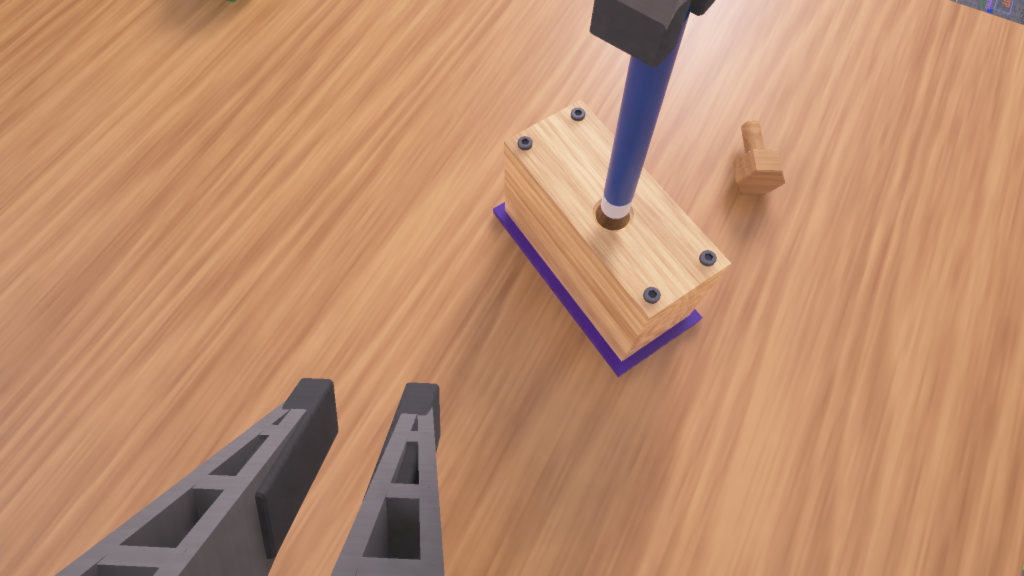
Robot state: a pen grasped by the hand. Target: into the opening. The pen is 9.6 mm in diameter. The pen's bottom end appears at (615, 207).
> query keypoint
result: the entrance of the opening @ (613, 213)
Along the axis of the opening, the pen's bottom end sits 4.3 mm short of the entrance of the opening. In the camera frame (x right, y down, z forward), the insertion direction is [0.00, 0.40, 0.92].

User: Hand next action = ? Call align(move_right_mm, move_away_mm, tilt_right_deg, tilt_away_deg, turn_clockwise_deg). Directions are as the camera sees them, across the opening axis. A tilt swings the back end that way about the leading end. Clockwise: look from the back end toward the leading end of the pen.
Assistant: align(0.0, 0.0, 2, 5, 0)
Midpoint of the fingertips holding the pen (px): (654, 14)
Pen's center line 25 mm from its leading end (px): (625, 166)
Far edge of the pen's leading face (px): (618, 197)
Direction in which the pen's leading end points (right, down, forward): [0.05, 0.33, 0.94]
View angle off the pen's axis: 28°
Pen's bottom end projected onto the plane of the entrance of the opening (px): (613, 213)
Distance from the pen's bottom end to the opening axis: 0.0 mm
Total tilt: 5°
